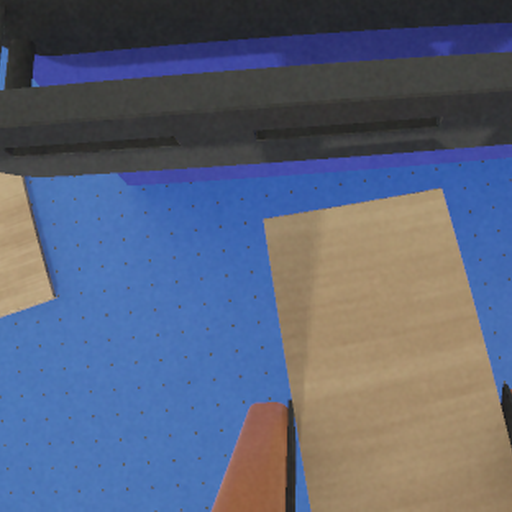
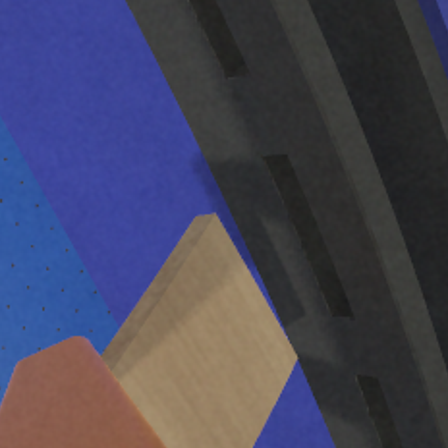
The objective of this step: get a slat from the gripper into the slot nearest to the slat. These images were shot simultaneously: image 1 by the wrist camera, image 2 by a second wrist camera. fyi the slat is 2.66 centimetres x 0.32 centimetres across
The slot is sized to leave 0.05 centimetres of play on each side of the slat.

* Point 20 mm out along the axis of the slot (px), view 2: [225, 334]
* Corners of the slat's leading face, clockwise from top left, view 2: [196, 215], [216, 212], [298, 356], [279, 357]
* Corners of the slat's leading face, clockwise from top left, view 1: [262, 218], [441, 187], [438, 196], [265, 227]
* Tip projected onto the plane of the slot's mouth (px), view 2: [297, 238]
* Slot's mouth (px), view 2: [311, 240]
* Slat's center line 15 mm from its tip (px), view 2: [202, 374]
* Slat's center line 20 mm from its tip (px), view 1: [381, 336]
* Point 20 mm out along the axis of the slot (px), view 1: [361, 261]
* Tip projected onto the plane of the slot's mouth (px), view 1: [346, 134]
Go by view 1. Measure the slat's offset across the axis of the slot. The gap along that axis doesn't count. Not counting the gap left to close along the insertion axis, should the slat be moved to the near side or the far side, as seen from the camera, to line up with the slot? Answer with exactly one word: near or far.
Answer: near
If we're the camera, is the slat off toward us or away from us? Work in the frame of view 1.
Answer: away from us
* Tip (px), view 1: [353, 207]
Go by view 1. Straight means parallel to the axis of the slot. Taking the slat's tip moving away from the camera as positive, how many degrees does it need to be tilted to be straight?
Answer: -11°
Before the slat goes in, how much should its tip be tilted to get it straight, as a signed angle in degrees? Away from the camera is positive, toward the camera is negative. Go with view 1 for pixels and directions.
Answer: -11°
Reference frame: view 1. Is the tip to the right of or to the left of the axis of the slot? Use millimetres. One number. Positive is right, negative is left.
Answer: 0
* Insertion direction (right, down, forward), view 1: [-0.07, -0.93, 0.37]
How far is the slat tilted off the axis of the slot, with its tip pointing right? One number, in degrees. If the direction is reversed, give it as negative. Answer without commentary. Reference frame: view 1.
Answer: -7
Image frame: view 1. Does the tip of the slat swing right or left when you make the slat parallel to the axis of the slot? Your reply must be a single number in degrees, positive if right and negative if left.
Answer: 7
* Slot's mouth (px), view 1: [348, 129]
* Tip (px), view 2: [250, 289]
